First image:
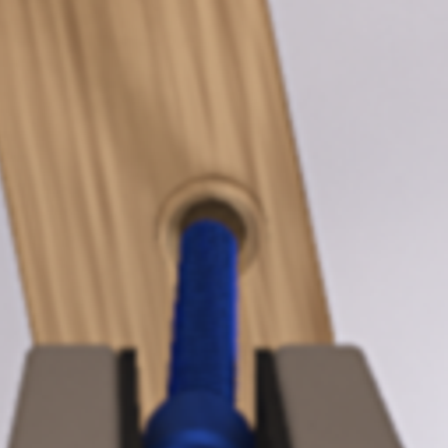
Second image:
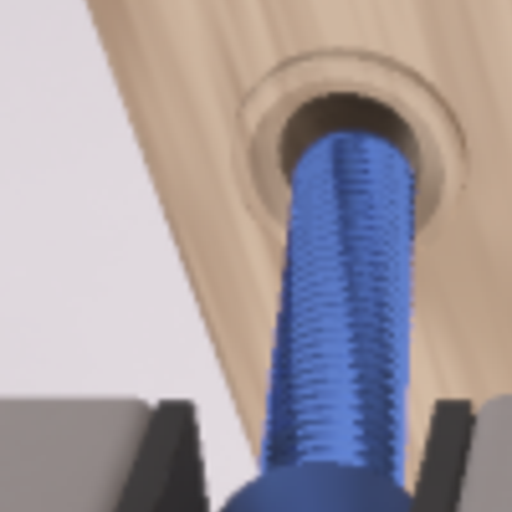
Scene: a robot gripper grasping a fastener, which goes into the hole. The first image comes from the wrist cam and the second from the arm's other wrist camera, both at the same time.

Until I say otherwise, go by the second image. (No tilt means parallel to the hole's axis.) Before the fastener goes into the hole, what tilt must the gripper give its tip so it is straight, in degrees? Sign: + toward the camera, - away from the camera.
+2°
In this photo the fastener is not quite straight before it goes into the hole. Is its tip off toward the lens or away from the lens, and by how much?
Away from the lens, 2°
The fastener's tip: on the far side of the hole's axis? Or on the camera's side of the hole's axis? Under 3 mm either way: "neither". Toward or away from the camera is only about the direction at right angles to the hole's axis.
neither
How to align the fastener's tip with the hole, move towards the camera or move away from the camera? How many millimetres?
Away, 0.4 mm
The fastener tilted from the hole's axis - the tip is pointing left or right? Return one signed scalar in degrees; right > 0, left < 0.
-5
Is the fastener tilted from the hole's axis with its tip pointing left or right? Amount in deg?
Left, 5°
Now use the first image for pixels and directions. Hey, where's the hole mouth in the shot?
[212, 238]
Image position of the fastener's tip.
[207, 247]
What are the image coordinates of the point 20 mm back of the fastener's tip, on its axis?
[204, 329]
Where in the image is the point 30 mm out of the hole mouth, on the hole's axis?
[233, 364]
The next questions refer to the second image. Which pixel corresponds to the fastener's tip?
[355, 182]
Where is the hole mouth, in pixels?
[346, 168]
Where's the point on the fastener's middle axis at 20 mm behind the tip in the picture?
[342, 337]
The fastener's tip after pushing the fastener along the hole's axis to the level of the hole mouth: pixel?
[359, 167]
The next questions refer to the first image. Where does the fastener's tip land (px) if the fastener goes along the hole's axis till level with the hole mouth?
[206, 239]
